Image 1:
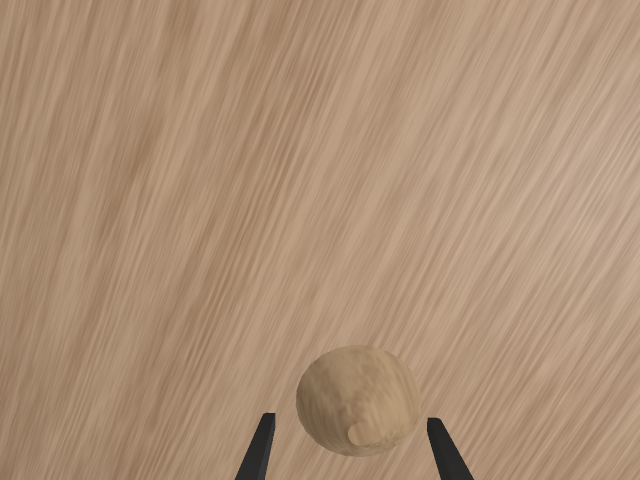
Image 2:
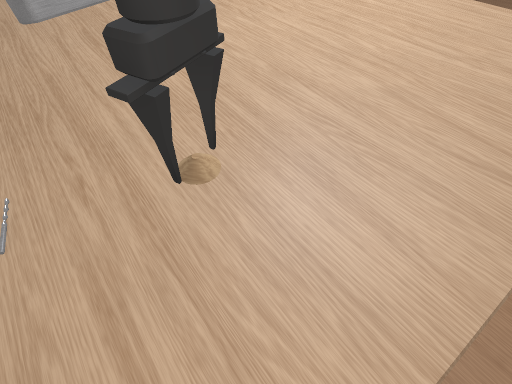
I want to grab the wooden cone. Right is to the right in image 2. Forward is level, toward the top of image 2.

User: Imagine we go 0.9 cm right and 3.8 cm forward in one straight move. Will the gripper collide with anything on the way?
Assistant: Yes.
